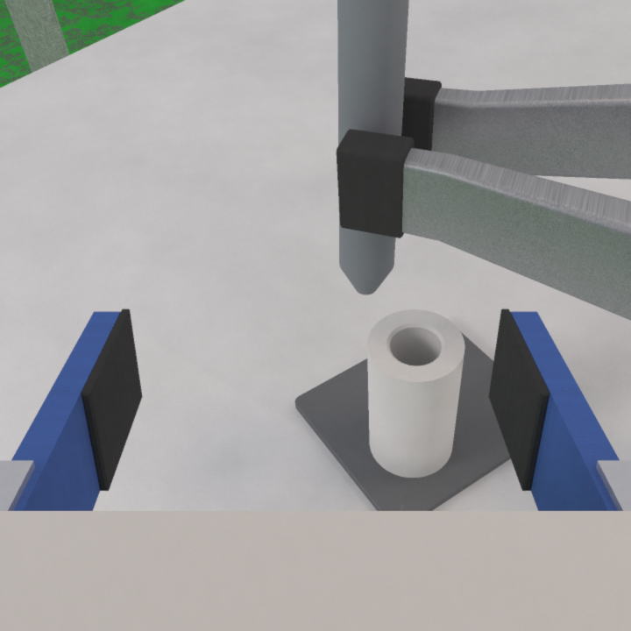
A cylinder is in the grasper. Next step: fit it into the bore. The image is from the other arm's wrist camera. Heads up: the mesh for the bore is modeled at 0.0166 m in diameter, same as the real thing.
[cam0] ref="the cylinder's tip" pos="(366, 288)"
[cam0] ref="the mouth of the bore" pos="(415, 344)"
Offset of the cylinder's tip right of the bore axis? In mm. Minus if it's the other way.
-15.6
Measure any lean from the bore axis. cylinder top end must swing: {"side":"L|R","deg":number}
{"side":"L","deg":2}
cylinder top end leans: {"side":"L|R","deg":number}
{"side":"R","deg":2}
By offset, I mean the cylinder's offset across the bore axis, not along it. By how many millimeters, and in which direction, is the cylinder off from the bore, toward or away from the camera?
3.6 mm away from the camera
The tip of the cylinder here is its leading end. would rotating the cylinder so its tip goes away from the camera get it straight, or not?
yes
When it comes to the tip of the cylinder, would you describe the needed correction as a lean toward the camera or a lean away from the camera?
Away
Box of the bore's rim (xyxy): [389, 325, 441, 363]
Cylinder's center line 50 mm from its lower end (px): (369, 138)
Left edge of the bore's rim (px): (389, 343)
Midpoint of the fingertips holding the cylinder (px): (361, 149)
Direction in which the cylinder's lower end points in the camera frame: [0.03, 0.75, 0.66]
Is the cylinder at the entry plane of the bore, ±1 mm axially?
No
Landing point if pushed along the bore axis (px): (367, 334)
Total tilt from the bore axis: 5 degrees
